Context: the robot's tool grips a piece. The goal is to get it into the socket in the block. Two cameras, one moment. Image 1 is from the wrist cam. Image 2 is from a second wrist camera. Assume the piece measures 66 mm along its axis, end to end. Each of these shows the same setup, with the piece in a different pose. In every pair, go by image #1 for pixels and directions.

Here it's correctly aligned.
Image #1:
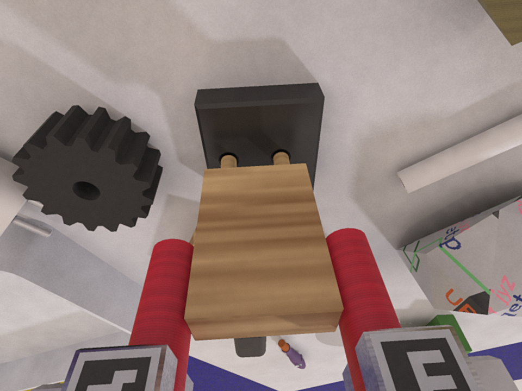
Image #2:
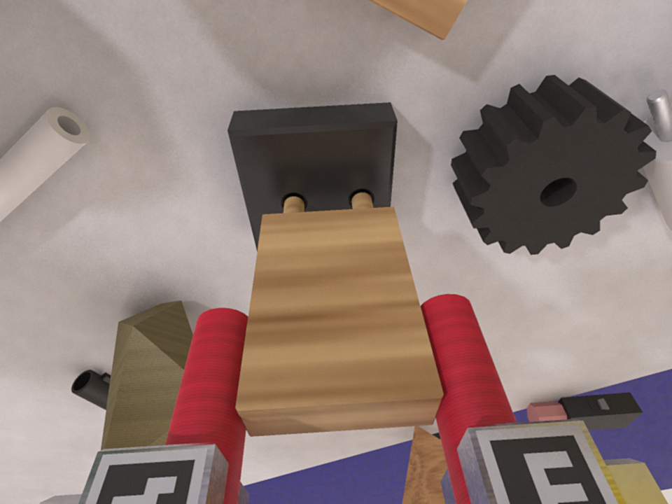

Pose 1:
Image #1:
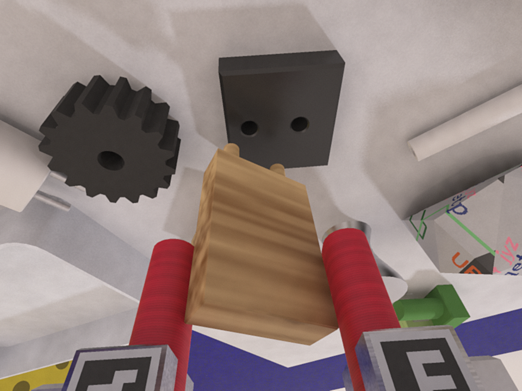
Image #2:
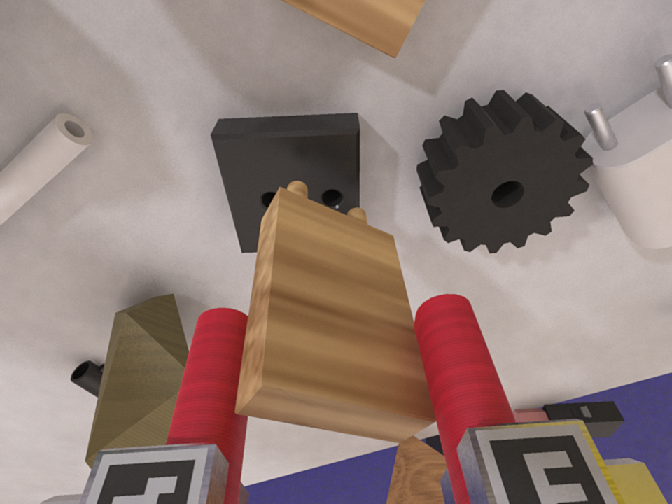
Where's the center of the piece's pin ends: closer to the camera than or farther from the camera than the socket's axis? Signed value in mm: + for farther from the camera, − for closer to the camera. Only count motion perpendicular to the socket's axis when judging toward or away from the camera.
6

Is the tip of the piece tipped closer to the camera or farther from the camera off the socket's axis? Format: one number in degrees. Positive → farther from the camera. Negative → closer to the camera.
3

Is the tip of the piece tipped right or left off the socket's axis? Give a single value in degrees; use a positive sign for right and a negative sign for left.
1
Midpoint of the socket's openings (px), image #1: (274, 127)
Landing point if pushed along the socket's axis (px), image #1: (253, 142)

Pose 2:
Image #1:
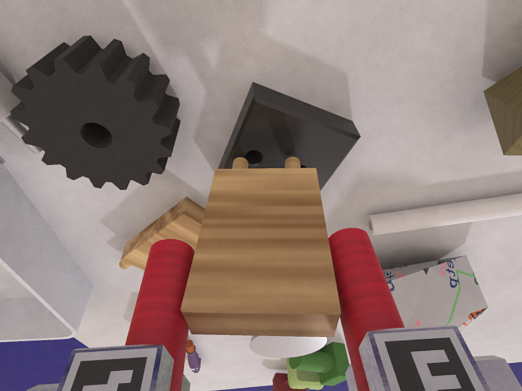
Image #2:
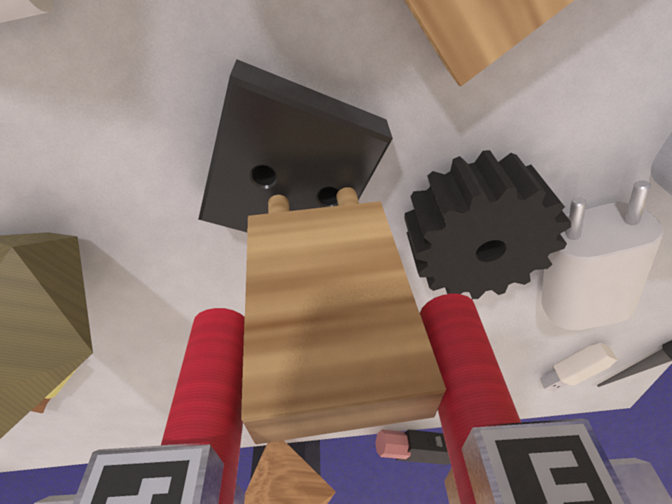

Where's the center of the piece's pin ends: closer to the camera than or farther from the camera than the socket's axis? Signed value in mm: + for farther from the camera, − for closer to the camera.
-3

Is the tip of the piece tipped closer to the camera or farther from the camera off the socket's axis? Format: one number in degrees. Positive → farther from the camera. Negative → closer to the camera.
3

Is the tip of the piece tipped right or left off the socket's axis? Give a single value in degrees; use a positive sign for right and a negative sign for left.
5
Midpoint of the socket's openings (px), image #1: (276, 165)
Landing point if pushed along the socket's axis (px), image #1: (266, 160)

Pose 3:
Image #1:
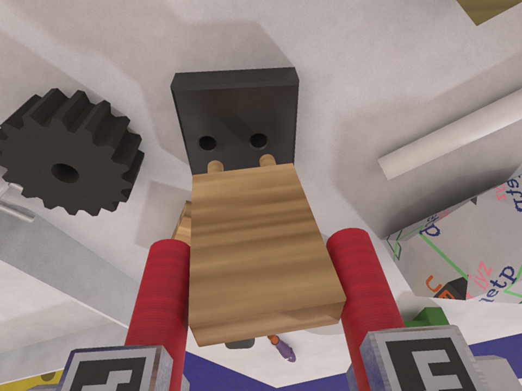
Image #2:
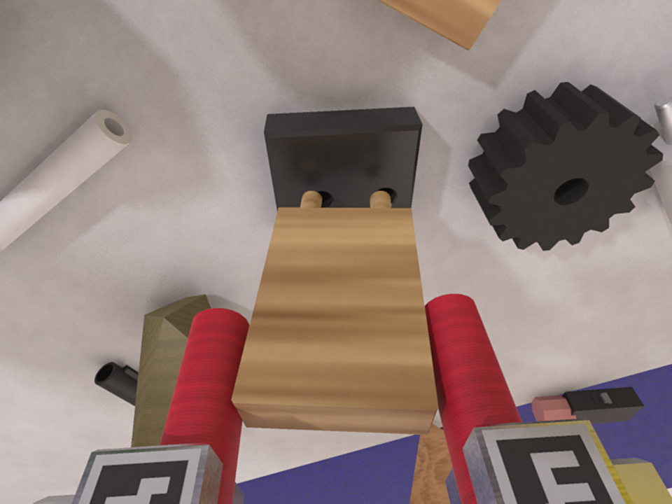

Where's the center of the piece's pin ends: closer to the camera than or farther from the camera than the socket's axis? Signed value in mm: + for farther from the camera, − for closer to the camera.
5

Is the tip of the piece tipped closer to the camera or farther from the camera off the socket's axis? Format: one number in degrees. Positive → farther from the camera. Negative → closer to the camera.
2

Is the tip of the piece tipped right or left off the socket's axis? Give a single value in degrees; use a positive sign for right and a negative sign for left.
-6
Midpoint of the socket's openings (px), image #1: (233, 142)
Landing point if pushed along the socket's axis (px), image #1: (241, 153)

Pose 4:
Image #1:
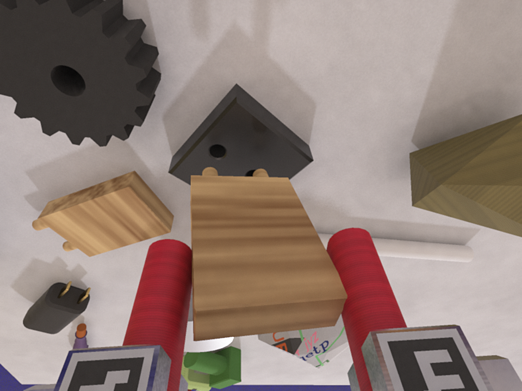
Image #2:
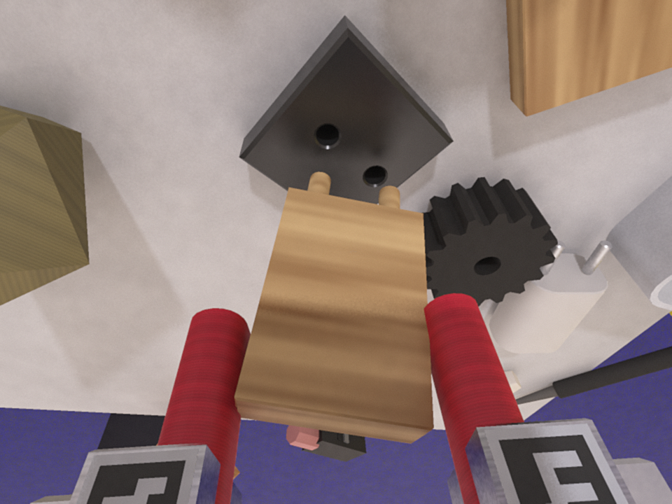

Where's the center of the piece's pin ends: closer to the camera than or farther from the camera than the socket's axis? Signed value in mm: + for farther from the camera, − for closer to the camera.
-3

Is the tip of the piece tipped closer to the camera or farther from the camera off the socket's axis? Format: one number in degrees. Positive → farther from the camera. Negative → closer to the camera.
8

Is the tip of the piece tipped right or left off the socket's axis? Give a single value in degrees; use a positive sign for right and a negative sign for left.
-8
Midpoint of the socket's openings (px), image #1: (236, 164)
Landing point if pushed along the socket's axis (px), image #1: (235, 158)

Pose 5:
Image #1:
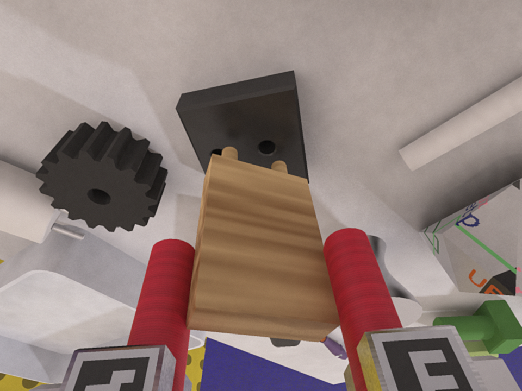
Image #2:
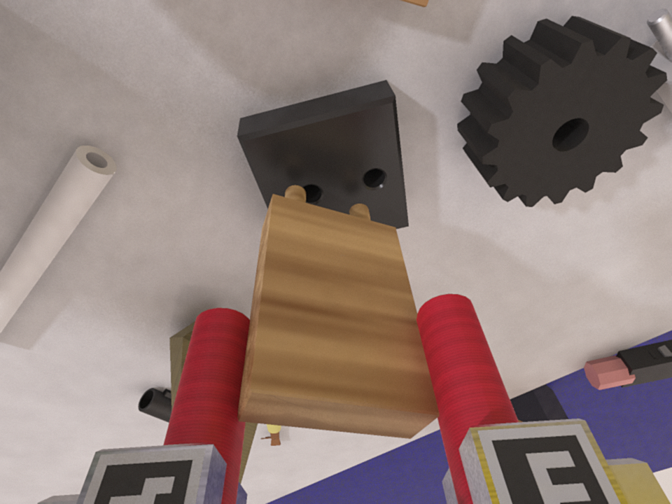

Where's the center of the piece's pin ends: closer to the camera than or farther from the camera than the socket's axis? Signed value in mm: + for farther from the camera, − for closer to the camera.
-1

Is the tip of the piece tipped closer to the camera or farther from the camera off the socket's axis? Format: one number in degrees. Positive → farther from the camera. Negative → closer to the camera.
1

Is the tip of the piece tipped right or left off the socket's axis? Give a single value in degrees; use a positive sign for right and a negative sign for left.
-3
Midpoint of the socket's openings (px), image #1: (242, 152)
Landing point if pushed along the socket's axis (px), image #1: (255, 150)
